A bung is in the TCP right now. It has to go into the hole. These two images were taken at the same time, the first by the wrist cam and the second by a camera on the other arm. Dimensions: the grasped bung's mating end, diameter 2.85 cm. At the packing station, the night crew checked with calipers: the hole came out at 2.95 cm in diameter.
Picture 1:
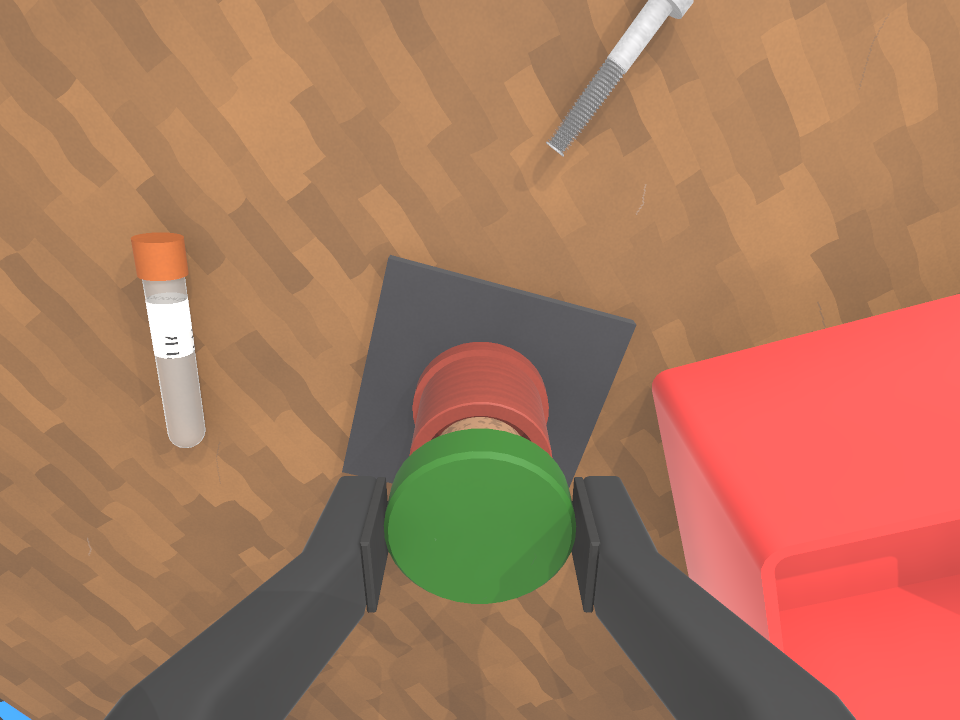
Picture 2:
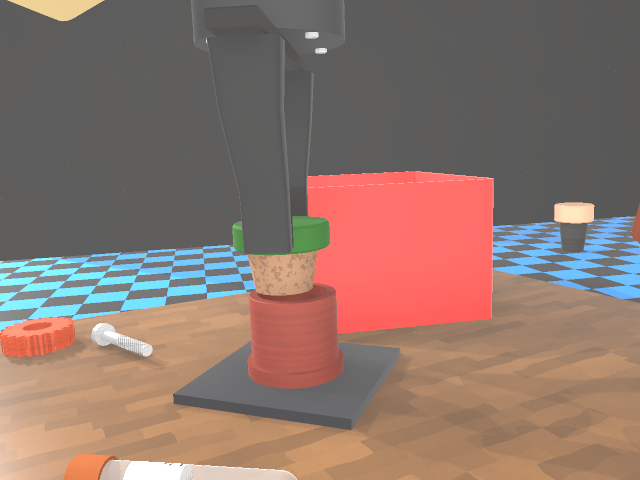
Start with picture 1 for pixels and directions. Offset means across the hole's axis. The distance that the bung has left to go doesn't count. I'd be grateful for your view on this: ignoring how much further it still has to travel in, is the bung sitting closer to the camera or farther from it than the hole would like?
closer
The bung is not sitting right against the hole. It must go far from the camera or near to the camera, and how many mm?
Far from the camera, by 3.4 mm.
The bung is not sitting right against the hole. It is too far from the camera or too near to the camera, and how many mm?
Too near to the camera, by 3.4 mm.
